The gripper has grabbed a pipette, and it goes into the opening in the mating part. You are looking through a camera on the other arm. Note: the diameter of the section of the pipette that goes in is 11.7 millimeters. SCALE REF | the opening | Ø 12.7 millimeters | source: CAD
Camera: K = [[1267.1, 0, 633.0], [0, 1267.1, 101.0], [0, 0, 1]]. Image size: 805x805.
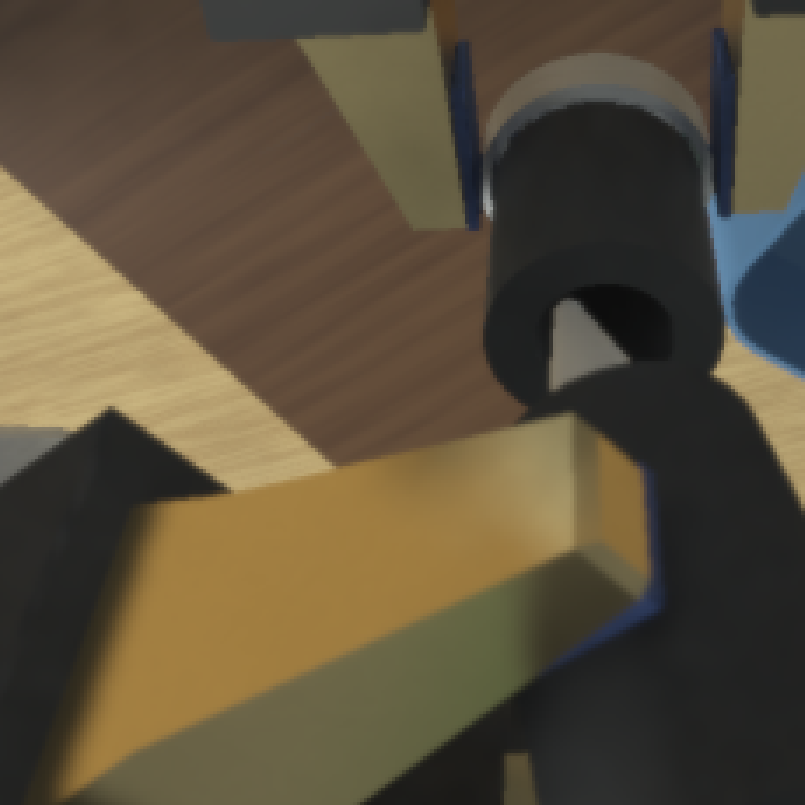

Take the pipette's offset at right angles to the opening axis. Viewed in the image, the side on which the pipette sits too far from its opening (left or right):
Left
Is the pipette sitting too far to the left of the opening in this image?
Yes
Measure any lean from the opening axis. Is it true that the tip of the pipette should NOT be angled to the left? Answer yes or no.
yes
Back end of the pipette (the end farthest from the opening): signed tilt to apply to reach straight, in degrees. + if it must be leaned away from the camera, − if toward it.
8°
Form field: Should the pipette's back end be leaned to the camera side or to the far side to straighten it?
The back end should be leaned 8° to the far side.
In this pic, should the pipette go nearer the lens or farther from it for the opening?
Farther
